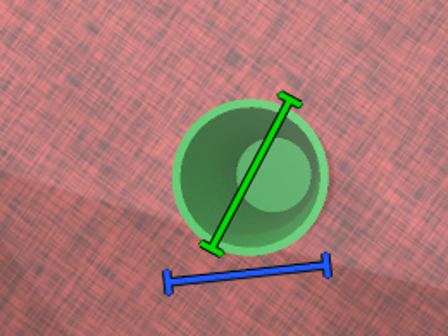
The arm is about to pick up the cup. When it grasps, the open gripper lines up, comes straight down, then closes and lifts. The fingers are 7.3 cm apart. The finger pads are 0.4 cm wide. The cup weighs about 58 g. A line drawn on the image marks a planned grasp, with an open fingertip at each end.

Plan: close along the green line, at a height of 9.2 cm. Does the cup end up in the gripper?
Yes.
